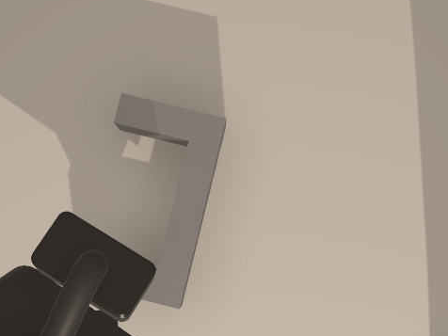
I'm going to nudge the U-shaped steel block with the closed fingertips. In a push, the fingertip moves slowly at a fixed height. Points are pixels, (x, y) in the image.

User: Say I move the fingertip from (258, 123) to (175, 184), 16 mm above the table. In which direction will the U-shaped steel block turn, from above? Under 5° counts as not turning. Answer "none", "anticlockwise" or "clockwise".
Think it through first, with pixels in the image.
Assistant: In the image, it goes mostly left.
The center of mass is at (166, 204).
The push's line passes above the center of mass.
Pushing left, above the center of mass, turns it counterclockwise.
Answer: anticlockwise
